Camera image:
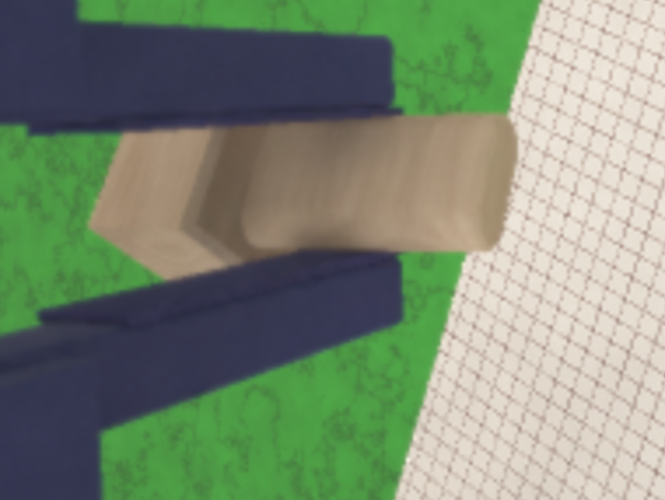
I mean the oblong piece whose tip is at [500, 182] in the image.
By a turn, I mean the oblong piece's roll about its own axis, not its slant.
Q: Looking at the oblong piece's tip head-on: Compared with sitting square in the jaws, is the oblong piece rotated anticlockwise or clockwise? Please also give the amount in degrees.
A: Clockwise, 32°
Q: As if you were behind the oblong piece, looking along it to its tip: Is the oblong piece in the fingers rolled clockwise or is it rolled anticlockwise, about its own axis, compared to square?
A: Anticlockwise
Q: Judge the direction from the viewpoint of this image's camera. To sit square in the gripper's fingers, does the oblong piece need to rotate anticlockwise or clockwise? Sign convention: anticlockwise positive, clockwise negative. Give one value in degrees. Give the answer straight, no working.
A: 32
